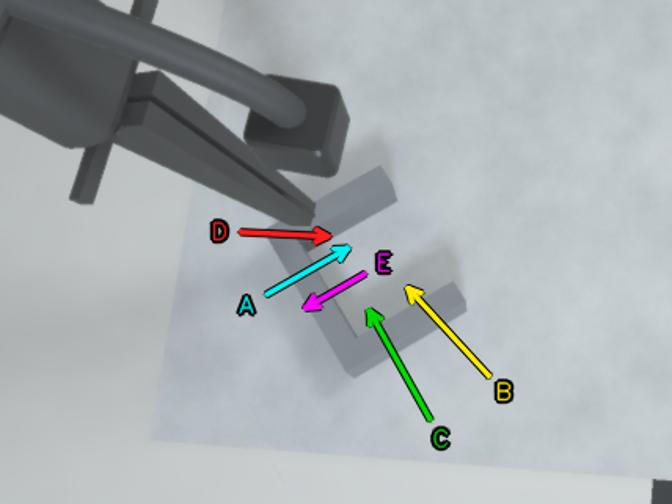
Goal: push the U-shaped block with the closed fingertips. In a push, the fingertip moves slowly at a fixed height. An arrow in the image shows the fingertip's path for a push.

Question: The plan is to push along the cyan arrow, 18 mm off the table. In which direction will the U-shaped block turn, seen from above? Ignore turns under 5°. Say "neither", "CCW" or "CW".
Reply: CW
